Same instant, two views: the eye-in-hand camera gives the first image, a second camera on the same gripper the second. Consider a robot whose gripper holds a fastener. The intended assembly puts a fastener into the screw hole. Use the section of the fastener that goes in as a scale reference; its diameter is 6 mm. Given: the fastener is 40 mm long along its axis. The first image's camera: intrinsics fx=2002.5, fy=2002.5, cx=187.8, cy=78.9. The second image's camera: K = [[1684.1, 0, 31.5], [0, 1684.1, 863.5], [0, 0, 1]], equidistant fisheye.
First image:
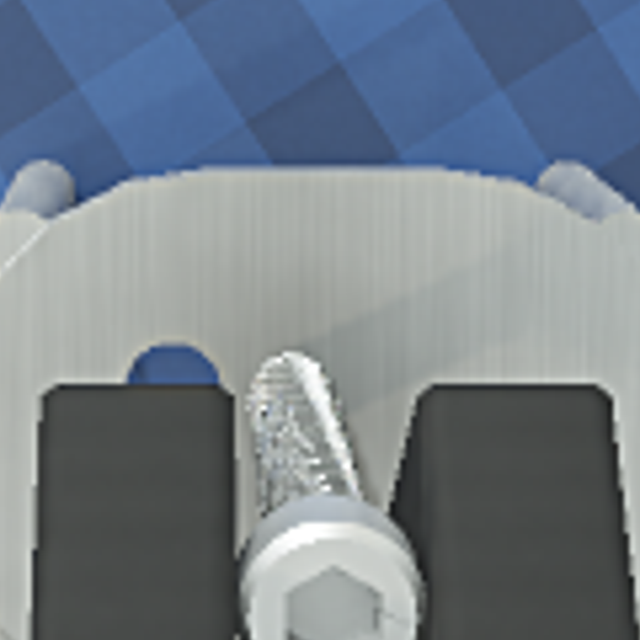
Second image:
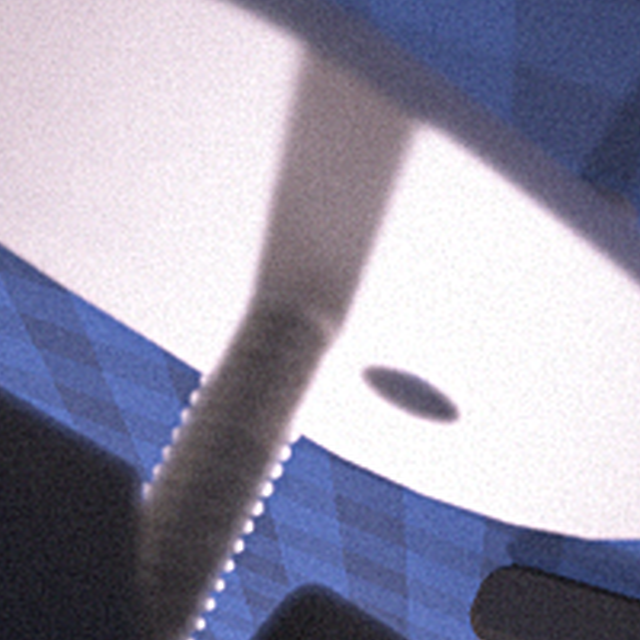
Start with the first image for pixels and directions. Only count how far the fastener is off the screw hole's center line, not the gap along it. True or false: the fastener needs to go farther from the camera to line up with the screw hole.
False
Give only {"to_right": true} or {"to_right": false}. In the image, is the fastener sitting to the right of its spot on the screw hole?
{"to_right": true}
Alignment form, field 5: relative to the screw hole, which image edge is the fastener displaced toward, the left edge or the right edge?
Right edge
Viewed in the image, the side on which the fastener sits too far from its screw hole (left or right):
Right
